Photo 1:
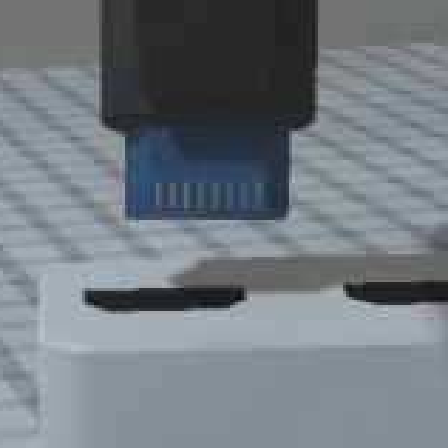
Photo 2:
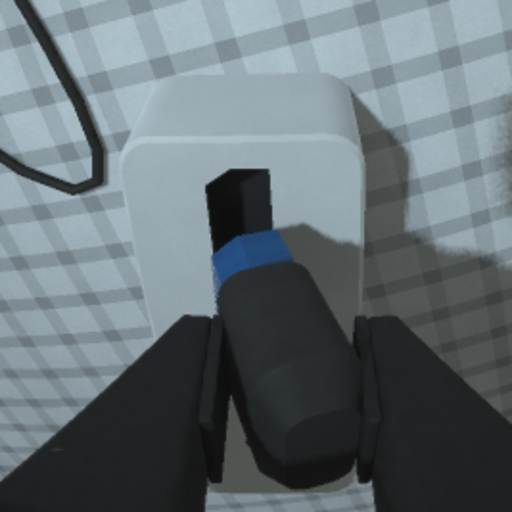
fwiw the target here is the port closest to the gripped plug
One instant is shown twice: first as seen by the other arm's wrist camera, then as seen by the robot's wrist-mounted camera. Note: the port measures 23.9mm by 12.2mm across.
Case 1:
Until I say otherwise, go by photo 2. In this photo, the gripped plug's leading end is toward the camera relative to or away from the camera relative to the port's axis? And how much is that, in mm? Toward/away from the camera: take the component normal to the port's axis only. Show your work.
Photo 2: tip at x=245, y=283, port at x=240, y=221
Photo 1: tip at x=206, y=215, port at x=164, y=299
Let g be the gap along the axis, d the offset away from photo 2's camera, and s the offset to the right in photo 2
s ≈ 2.1 mm
In photo 2 it looks 11.5 mm out along the axis: 0.6 g + 0.8 d - 0.01 s = 11.5
In photo 1 it looks 11.4 mm out along the axis: 0.97 g - 0.03 d + 0.26 s = 11.4
Solving: g = 11.4 mm, d = 5.9 mm
=> Away, 5.9 mm
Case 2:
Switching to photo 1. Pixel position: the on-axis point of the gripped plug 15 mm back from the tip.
x=207, y=104
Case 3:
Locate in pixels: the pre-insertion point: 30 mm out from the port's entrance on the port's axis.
x=164, y=80
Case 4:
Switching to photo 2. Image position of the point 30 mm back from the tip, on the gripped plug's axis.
x=300, y=408
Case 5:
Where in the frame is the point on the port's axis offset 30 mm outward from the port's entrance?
x=227, y=333
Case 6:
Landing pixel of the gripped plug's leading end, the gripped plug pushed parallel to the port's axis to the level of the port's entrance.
x=249, y=245
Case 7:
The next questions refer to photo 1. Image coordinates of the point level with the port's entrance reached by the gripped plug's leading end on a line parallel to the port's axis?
x=205, y=296
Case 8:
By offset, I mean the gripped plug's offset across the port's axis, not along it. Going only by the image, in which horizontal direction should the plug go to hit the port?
Leftward
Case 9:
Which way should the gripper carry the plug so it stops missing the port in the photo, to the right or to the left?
It should carry it to the left.
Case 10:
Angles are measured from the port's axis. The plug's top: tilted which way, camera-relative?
Away from the camera.
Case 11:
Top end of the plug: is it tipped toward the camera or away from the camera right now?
away
